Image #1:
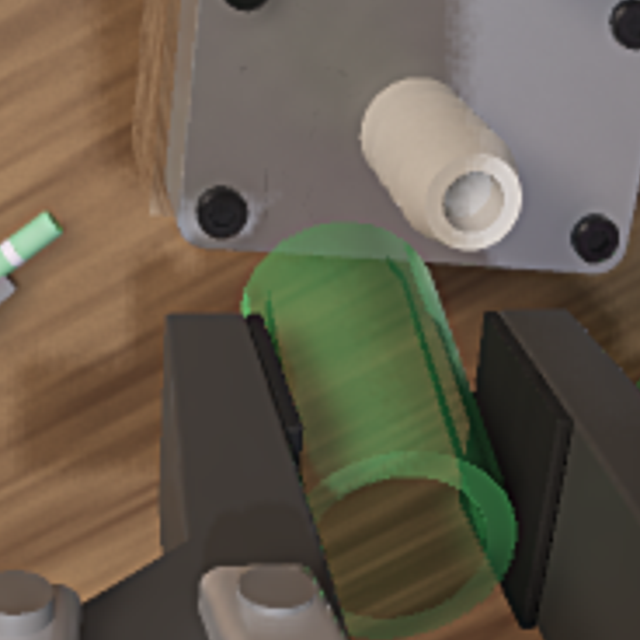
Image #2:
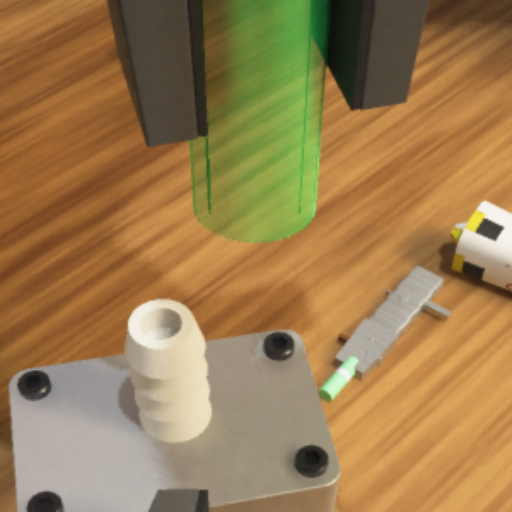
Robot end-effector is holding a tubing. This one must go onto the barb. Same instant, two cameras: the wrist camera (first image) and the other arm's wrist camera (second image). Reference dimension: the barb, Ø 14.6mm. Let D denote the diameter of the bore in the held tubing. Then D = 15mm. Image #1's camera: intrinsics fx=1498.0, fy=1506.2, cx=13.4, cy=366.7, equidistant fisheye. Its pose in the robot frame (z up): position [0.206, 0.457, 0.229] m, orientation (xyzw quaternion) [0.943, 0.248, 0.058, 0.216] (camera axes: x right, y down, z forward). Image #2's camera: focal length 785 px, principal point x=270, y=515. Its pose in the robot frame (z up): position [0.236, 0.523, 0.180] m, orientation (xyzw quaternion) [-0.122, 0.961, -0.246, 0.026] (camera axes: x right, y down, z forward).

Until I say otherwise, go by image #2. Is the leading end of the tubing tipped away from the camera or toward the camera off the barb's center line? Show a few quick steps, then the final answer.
If it were straight, the tubing would be seen about 50° from end-on
It's seen about 58° from end-on
Its tail end leans 58 - 50 = 8° away from the camera, so its leading end points toward the camera
Final answer: toward
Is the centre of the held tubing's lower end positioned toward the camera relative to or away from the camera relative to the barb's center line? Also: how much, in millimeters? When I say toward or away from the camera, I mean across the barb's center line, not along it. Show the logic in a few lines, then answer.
Image #2: leading end at x=254, y=207, barb at x=161, y=323
Image #1: leading end at x=338, y=307, barb at x=473, y=202
Let g be the gap along the axis, d the offset away from image #2's camera, and s the offset to the right in image #2
s ≈ 17.2 mm
In image #2 it looks 16.2 mm out along the axis: 0.68 g + 0.73 d - 0.07 s = 16.2
In image #1 it looks -17.4 mm across the axis (right is positive): -0.8 d - 0.6 s = -17.4
Solving: g = 16.1 mm, d = 8.8 mm
Final answer: 8.8 mm away
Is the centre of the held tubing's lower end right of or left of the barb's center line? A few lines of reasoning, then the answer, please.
Leading end at x=254, y=207, barb at x=161, y=323
Gap along the axis ≈ 15.8 mm
Pushed straight on, it lands at x=255, y=279
Its miss has a component of 97.0 px right
Scale that way ≈ 5.65 px/mm
Offset = 97.0 / 5.65 = 17.2 mm
Final answer: right
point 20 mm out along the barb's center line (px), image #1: x=528, y=270
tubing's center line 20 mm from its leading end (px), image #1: x=367, y=422
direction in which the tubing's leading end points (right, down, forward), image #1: [0.05, -0.55, 0.83]
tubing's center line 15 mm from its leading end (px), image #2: x=255, y=114
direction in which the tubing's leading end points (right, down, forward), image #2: [-0.03, 0.60, 0.80]
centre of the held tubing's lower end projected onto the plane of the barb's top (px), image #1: x=310, y=250
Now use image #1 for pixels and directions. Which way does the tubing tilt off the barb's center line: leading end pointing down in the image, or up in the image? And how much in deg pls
8° up
